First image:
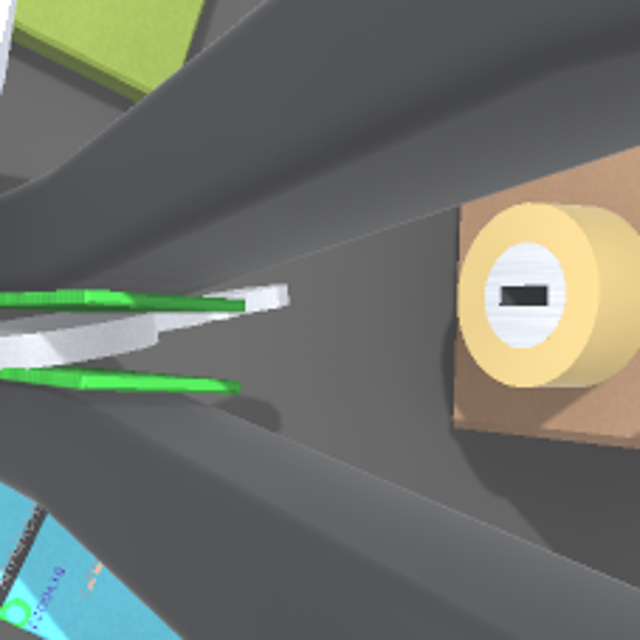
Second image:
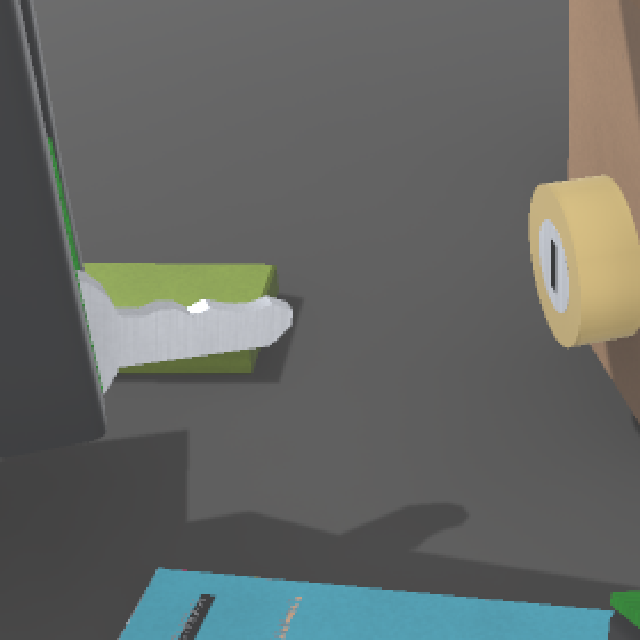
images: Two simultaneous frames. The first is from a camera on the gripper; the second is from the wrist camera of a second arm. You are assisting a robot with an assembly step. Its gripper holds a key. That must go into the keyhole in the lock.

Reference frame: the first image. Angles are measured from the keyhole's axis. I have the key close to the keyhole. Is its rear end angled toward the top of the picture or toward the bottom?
Bottom

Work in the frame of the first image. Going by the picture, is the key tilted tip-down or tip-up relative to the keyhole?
tip-up

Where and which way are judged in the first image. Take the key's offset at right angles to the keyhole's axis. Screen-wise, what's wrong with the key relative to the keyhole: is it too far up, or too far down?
It's too far down on the screen.

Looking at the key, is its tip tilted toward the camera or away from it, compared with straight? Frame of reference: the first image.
away
